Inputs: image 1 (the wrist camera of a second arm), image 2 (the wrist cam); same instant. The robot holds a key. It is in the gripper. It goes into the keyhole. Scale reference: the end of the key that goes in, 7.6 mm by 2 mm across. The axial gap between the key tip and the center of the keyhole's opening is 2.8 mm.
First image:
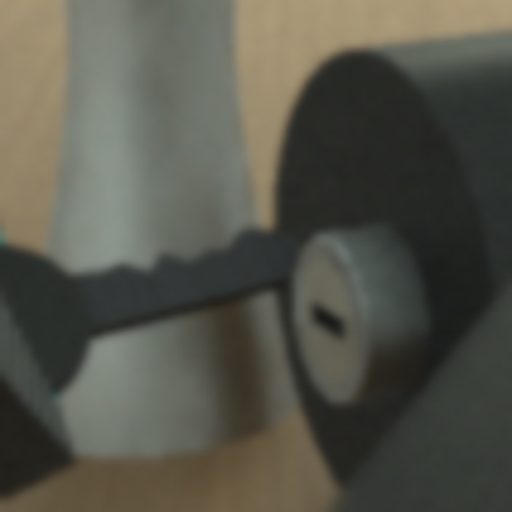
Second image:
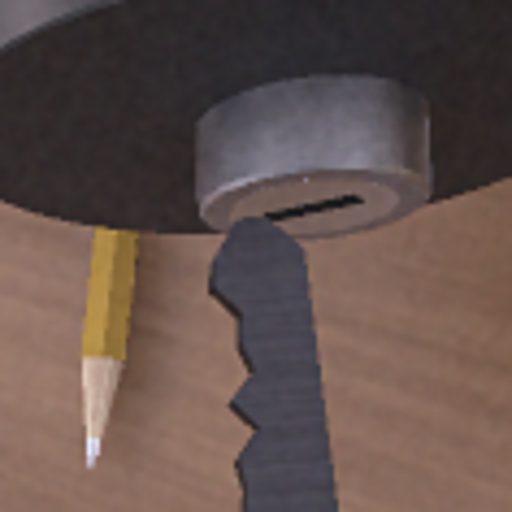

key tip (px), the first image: (295, 249)
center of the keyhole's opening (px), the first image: (328, 320)
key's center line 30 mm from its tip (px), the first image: (28, 318)
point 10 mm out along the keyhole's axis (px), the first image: (242, 337)
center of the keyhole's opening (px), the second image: (312, 207)
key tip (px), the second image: (249, 221)
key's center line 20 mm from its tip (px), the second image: (280, 469)
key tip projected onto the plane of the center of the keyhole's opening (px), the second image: (248, 186)
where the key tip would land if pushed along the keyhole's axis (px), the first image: (319, 245)
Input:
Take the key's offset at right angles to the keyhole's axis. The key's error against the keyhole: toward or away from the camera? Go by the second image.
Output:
Toward
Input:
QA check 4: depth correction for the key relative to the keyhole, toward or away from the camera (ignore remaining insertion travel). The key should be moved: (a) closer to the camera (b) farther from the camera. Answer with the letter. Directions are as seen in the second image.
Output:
b
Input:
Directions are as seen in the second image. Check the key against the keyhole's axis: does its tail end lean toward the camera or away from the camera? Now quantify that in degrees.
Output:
away, 2°
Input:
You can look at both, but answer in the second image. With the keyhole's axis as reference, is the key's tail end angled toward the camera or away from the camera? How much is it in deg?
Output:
away, 2°
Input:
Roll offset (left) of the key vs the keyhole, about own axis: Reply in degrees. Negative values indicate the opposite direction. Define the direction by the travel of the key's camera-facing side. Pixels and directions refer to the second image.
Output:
-39
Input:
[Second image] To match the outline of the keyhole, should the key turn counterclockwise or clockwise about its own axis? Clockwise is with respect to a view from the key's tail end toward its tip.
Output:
counterclockwise
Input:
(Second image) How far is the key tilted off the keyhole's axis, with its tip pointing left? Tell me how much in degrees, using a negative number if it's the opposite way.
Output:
5
